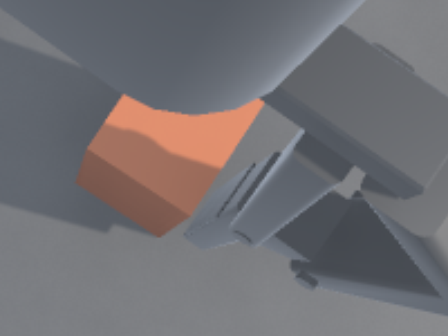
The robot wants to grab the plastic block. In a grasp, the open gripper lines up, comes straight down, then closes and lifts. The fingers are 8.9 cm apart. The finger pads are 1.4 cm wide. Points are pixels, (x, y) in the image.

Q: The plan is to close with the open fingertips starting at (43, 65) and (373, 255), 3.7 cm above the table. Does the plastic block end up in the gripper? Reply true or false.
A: true
